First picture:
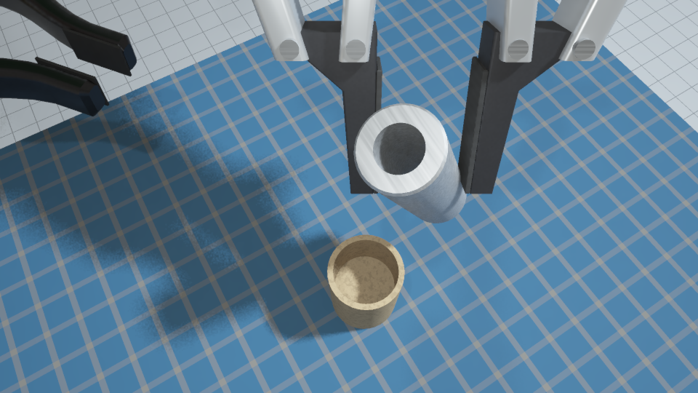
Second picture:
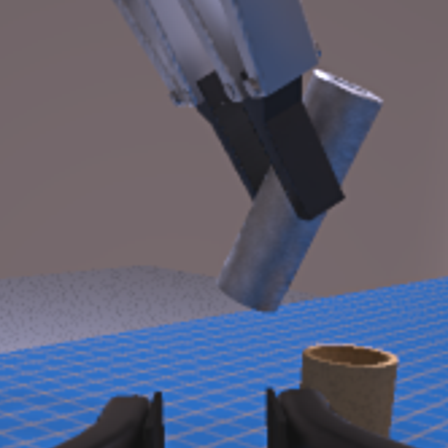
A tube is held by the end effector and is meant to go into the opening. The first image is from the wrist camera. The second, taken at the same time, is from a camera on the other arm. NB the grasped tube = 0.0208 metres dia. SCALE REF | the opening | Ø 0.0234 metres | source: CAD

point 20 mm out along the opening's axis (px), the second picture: [356, 287]
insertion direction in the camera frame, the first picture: [0.00, 0.43, 0.90]

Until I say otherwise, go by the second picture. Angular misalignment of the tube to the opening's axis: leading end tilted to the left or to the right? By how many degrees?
left, 21.6°
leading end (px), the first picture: [436, 193]
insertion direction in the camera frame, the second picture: [-0.04, 0.97, 0.25]

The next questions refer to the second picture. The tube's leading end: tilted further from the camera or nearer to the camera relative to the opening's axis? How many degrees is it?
further, 8.9°

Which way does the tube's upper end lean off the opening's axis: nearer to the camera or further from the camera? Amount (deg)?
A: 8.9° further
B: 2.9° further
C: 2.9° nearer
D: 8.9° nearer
D
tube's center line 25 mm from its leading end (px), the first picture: [426, 181]
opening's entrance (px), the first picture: [365, 271]
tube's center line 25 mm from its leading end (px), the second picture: [282, 222]

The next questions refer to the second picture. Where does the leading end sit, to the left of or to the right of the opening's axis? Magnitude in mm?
left, 32.0 mm

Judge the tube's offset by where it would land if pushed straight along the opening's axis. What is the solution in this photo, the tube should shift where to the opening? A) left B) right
B
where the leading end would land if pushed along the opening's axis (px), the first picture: [430, 209]
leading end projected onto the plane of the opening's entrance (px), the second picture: [244, 337]
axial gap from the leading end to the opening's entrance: 13.6 mm
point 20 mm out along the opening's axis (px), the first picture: [367, 253]

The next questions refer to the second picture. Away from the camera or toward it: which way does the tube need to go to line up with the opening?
toward

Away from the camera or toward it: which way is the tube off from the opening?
away
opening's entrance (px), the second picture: [350, 354]
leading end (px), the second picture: [247, 294]

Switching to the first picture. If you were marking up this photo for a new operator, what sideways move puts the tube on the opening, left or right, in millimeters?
Left, 17.2 mm

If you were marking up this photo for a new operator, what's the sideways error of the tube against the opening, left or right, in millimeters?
Right, 17.2 mm
